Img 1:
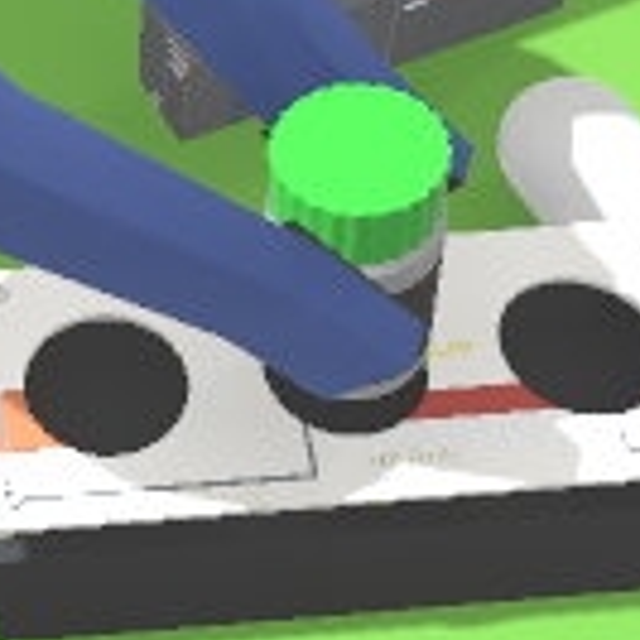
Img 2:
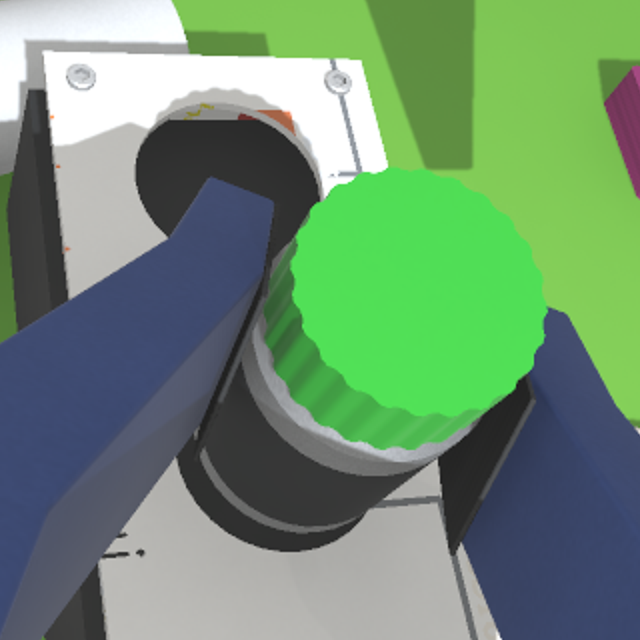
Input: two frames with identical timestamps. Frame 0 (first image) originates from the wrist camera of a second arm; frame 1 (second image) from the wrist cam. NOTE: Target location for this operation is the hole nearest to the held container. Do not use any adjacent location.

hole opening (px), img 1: [345, 363]
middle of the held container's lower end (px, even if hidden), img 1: [346, 338]
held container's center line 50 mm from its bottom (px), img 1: [358, 151]
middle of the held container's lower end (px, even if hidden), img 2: [294, 429]
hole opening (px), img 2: [280, 445]
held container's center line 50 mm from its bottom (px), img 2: [418, 290]
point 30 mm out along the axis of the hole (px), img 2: [346, 354]
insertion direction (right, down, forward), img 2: [-0.26, 0.50, 0.82]
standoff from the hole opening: 8.0 mm
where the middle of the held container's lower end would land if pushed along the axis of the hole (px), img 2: [278, 451]
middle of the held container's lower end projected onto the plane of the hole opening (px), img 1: [340, 361]

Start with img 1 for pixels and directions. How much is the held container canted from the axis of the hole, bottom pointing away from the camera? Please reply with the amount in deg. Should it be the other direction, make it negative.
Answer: 0

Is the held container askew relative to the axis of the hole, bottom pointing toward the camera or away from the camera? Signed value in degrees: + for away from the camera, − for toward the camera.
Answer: 0

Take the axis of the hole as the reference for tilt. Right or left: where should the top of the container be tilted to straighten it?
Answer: right

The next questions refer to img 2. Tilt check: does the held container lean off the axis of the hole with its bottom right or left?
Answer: right

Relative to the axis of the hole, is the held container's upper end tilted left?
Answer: yes
